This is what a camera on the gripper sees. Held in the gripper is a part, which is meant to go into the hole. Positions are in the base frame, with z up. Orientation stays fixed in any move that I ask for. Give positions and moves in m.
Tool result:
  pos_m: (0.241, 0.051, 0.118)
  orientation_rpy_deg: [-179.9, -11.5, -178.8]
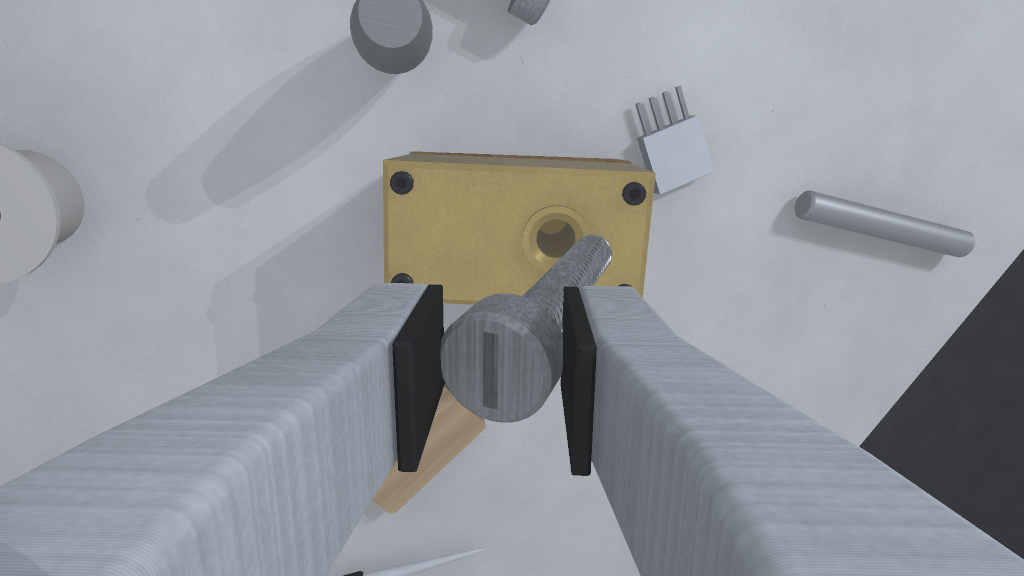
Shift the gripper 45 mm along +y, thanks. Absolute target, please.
(0.241, 0.096, 0.118)

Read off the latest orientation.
[-179.9, -11.5, -178.8]
